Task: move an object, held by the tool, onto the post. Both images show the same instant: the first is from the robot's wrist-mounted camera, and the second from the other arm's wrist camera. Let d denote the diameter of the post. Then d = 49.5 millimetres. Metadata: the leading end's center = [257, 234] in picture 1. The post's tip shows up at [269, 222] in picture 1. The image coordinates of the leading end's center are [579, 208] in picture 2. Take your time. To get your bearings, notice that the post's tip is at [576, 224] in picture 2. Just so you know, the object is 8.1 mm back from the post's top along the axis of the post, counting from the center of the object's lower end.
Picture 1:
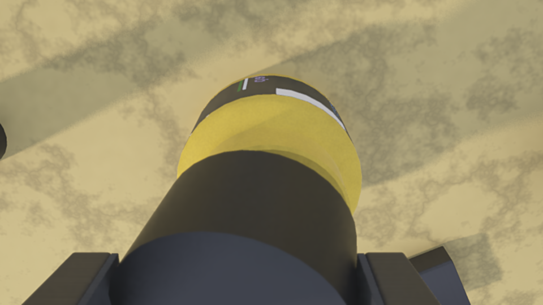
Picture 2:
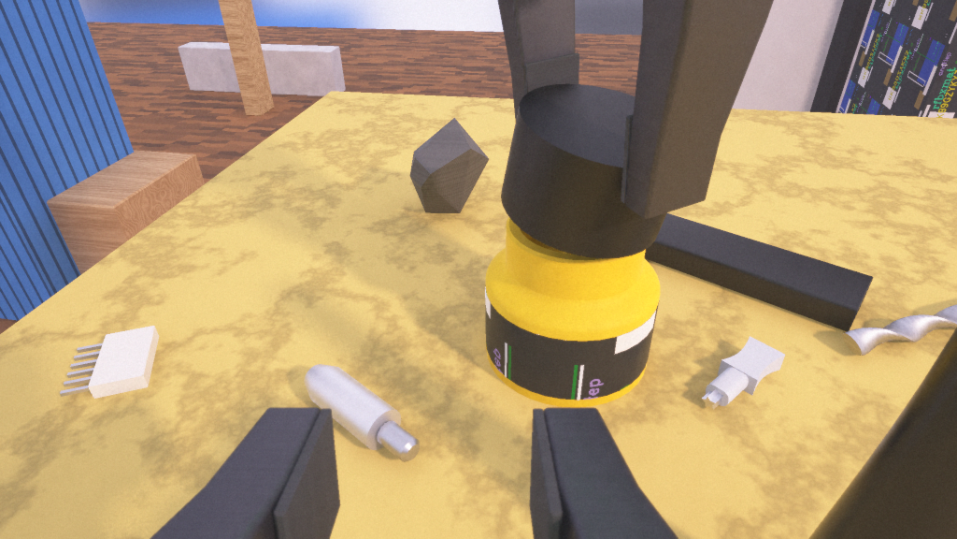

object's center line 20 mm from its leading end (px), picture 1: [241, 289]
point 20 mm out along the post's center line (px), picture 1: [268, 265]
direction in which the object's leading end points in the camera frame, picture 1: [0.17, -0.48, 0.86]
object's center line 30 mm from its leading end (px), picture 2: [604, 127]
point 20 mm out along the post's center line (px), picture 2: [580, 171]
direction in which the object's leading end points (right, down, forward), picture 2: [-0.15, 0.75, 0.64]
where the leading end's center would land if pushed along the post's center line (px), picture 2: [577, 228]
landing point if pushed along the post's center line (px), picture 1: [258, 219]
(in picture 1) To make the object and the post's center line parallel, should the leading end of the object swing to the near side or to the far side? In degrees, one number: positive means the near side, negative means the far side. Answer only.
-7
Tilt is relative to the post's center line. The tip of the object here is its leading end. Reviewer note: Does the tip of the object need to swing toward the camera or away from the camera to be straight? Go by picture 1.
The tip needs to swing 7° away from the camera.
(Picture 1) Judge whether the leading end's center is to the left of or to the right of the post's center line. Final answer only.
left
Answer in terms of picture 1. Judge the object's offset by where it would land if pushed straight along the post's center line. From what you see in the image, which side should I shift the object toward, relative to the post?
The right
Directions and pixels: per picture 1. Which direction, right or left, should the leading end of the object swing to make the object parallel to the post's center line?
left
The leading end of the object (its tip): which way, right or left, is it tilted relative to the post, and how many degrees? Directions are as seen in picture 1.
Right, 10°
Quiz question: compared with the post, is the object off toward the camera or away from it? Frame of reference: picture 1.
Toward it
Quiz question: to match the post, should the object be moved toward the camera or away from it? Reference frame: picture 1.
Away from it
